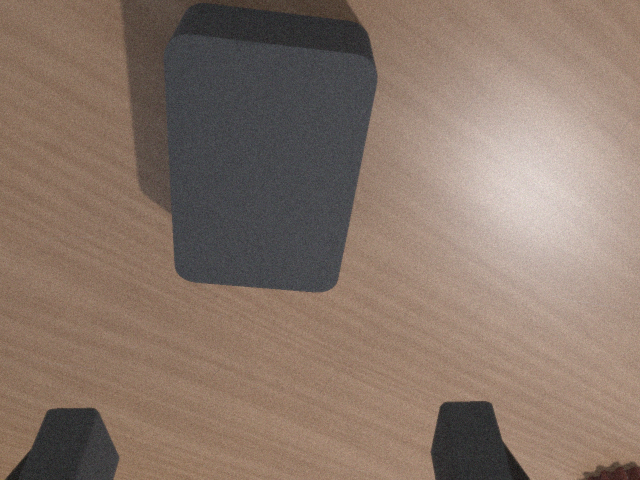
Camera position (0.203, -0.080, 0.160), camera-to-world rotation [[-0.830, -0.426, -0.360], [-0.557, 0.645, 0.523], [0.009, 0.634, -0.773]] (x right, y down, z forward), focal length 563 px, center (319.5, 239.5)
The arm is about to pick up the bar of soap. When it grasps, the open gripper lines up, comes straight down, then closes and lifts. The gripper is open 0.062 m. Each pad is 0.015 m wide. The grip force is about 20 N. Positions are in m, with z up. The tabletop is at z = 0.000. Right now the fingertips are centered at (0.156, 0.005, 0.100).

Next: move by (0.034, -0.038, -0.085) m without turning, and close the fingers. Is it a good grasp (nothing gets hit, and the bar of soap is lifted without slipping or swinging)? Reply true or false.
false
